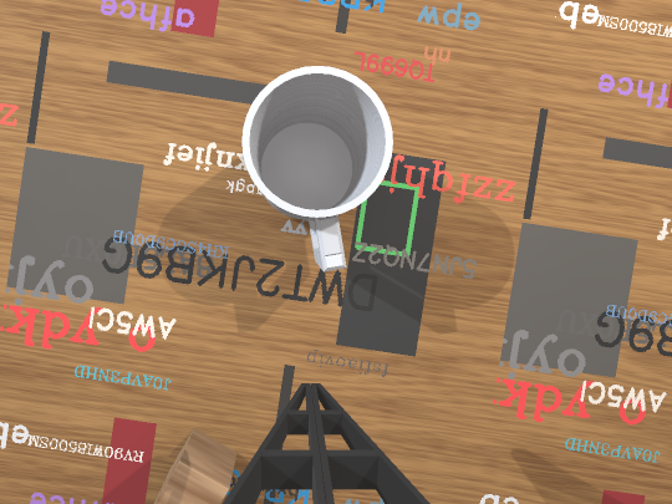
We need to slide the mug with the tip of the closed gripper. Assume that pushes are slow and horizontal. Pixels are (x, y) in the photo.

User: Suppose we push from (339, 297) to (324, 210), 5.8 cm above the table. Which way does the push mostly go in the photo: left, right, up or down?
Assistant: up

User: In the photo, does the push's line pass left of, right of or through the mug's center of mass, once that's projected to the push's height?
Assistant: Through it

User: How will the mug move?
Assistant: It slides along with almost no turn.
